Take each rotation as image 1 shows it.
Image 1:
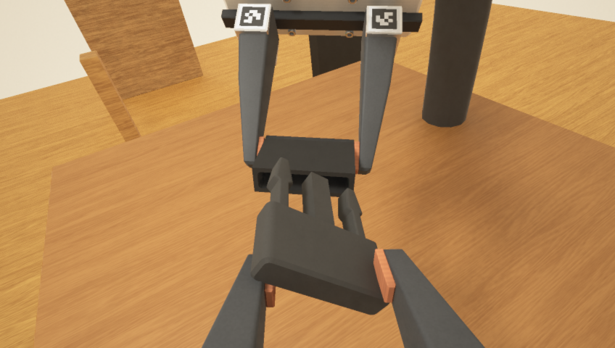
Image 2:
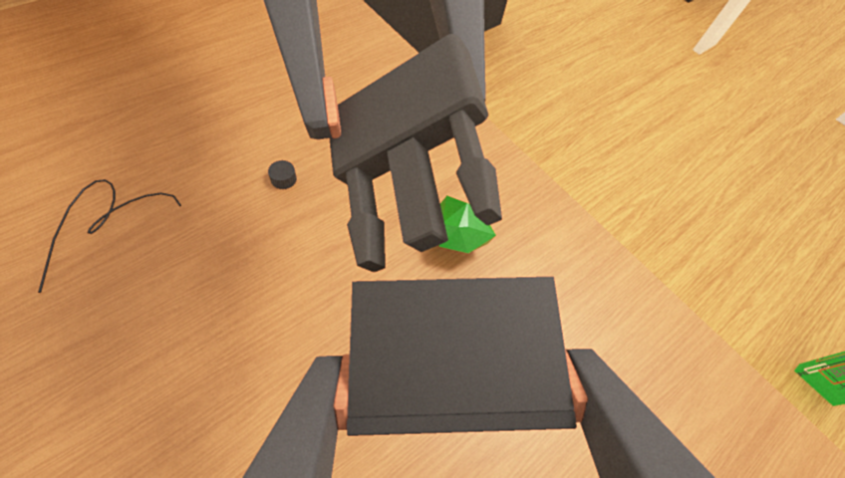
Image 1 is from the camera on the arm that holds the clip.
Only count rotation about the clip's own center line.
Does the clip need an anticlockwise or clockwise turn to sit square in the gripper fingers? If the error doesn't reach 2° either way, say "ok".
Anticlockwise
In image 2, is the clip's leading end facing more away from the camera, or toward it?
Toward
